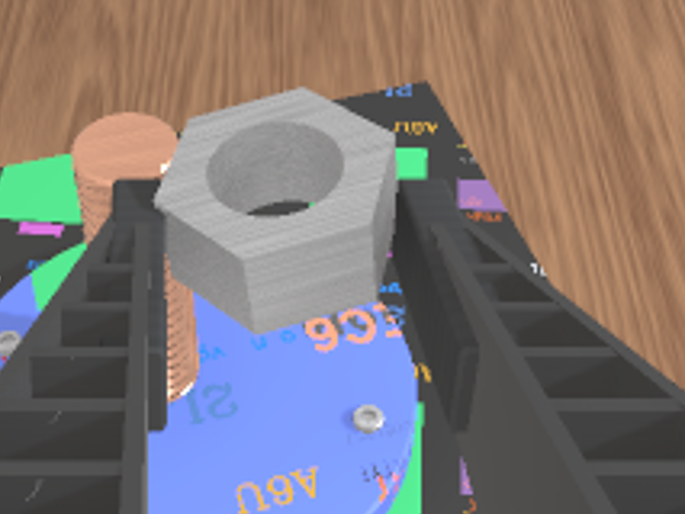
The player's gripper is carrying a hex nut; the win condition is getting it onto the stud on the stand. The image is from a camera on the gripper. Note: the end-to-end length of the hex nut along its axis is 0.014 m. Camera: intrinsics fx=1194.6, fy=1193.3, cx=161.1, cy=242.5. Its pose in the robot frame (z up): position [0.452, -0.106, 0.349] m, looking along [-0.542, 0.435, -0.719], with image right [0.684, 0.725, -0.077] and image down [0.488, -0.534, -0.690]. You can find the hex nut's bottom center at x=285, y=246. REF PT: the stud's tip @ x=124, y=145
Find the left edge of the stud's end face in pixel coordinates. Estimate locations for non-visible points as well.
x=74, y=149
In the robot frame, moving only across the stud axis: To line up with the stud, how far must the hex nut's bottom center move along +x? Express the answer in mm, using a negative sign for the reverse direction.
-31.8
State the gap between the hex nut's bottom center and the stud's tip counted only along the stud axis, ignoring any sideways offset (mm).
2.7
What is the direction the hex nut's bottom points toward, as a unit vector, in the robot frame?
[0.07, 0.07, -1.00]
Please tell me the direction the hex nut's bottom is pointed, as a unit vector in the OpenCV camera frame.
[0.17, 0.68, 0.71]
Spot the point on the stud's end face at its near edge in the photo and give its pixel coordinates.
x=125, y=180
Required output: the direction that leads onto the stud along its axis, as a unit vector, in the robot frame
[0.00, 0.00, -1.00]
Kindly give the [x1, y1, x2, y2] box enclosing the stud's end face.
[74, 113, 175, 180]
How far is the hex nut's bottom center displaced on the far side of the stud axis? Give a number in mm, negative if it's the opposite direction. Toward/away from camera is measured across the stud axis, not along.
-24.5
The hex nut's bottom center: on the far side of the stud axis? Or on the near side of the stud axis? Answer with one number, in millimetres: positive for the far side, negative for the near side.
-24.5
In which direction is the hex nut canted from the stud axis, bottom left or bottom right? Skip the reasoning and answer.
right
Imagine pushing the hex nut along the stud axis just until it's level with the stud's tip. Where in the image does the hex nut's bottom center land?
x=285, y=261
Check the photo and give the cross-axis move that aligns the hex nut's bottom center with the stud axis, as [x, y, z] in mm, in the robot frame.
[-31.8, 1.0, 0.0]
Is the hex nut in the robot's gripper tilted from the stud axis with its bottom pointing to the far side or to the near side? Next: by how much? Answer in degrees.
0°
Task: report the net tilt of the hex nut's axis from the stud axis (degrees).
5
